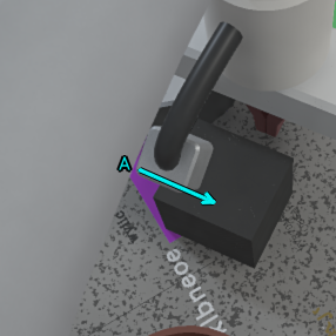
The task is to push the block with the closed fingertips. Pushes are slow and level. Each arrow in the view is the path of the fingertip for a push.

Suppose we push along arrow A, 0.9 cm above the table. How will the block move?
It slides along with almost no turn.
